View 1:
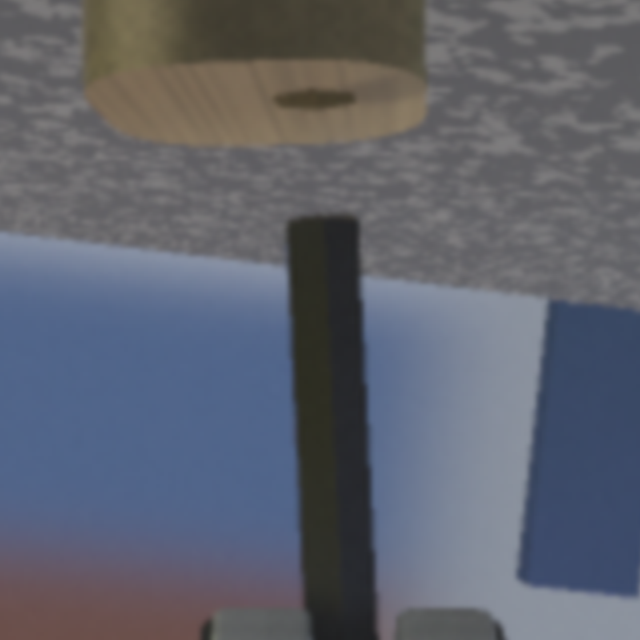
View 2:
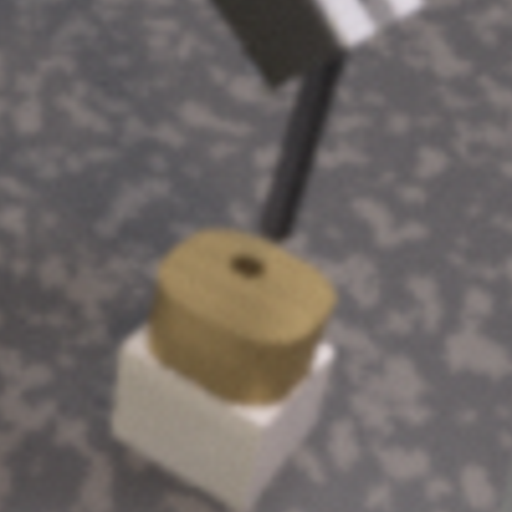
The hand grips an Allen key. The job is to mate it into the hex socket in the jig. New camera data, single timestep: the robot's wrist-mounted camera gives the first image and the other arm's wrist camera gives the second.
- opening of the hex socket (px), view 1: [314, 99]
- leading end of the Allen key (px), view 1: [321, 219]
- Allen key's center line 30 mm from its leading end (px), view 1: [336, 551]
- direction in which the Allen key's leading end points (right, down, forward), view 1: [-0.05, -1.00, 0.02]
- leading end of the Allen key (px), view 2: [273, 234]
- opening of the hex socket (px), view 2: [247, 266]
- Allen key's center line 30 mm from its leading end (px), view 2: [312, 105]
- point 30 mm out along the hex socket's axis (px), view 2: [279, 144]
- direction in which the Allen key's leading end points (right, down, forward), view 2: [-0.17, 0.81, 0.56]
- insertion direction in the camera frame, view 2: [-0.14, 0.80, 0.58]
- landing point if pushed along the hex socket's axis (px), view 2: [263, 273]
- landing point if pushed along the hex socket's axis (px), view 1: [319, 108]

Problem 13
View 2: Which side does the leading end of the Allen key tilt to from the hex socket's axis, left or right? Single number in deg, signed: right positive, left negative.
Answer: -1

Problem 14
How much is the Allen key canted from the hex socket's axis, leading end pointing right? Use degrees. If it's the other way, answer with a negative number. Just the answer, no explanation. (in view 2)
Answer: -1

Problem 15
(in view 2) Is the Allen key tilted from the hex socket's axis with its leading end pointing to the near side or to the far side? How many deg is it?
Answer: near side, 2°

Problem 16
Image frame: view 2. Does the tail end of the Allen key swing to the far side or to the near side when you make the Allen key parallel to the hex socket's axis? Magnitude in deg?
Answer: near side, 2°

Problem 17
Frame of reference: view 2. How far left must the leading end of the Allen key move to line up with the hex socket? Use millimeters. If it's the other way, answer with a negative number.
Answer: 3

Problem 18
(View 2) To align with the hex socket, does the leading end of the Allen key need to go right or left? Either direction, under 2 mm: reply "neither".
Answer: left

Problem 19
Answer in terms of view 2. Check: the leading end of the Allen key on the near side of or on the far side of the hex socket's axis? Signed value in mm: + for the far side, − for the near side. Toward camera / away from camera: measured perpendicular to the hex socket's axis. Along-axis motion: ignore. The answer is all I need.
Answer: -1
